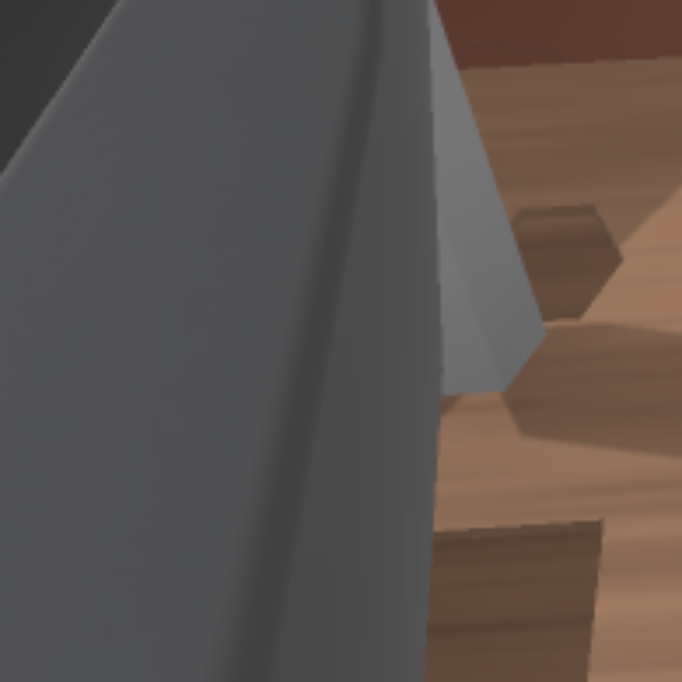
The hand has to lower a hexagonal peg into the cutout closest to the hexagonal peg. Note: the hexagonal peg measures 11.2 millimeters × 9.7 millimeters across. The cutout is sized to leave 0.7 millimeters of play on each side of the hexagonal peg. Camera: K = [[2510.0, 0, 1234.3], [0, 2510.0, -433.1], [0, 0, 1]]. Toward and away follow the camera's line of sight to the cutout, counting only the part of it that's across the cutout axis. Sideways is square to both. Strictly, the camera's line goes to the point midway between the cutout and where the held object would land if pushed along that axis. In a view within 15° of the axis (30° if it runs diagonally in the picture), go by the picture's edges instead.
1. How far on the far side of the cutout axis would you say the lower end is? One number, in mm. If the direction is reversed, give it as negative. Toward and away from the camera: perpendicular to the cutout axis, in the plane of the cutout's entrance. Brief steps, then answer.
Lower end at (478, 341), cutout at (549, 263)
Gap along the axis ≈ 4.7 mm
Pushed straight in, it lands at (489, 369)
Its miss has a component of 73.7 px to the near side
Scale that way ≈ 10.15 px/mm
Offset = 73.7 / 10.15 = 7.3 mm
Answer: -7.3

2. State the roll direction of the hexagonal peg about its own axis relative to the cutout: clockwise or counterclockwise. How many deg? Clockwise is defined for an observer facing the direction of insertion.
0 degrees

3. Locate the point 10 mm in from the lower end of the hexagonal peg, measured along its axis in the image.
(454, 278)

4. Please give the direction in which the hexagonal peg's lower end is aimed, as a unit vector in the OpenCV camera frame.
[-0.02, 0.72, 0.70]

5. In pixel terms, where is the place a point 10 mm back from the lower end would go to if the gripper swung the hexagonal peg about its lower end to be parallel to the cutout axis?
(453, 278)

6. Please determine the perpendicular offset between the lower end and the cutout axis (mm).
10.4
